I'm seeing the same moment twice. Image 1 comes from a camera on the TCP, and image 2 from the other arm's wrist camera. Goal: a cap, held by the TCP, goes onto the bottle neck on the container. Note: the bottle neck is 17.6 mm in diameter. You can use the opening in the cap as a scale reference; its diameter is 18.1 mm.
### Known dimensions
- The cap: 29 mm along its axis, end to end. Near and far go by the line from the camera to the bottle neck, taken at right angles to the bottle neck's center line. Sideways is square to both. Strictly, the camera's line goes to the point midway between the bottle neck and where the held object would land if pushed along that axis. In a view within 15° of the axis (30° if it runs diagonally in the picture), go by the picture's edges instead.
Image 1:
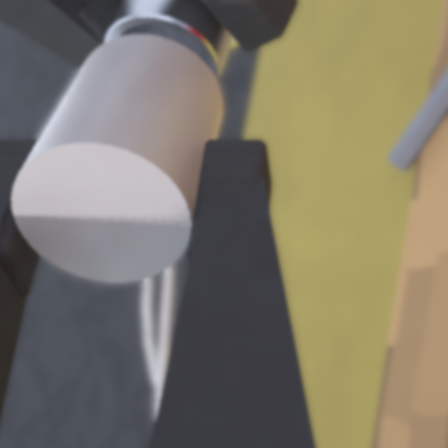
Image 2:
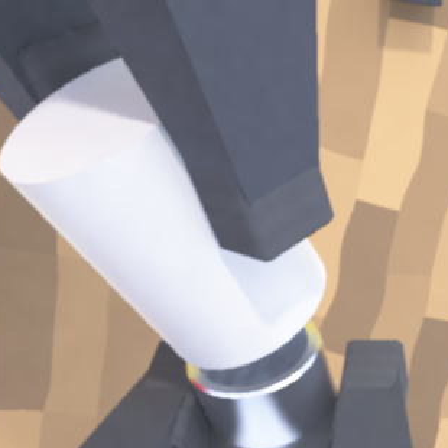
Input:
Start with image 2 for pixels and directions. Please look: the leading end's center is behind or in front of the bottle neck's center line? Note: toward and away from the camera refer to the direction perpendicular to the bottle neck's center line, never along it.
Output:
behind
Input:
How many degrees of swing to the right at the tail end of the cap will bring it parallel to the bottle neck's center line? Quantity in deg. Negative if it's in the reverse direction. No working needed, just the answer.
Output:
14.9
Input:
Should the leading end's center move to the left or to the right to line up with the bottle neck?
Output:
left
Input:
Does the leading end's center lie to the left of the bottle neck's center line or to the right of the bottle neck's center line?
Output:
right
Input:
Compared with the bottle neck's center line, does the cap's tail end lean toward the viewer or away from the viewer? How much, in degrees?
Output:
1.0° toward
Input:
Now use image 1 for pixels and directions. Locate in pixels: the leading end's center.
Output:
[151, 99]
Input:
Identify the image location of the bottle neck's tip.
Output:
[162, 63]
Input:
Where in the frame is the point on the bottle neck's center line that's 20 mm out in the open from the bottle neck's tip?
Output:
[121, 159]
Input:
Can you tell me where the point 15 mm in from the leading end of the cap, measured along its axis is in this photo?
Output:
[128, 155]
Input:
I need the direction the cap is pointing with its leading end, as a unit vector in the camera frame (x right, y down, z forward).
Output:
[0.00, -0.59, 0.81]
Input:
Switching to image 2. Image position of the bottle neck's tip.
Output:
[253, 347]
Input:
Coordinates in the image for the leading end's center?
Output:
[250, 304]
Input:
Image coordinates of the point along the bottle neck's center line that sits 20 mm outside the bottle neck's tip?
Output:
[203, 217]
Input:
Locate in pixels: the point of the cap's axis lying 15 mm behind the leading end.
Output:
[179, 215]
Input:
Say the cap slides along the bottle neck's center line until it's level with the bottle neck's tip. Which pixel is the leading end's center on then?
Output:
[263, 340]
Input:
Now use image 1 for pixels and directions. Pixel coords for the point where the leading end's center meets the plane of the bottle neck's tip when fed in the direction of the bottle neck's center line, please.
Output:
[163, 71]
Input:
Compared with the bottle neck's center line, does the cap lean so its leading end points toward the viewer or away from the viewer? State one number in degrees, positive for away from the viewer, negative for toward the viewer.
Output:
15.0
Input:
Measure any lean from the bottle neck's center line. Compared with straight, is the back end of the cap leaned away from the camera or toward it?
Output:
Toward the camera
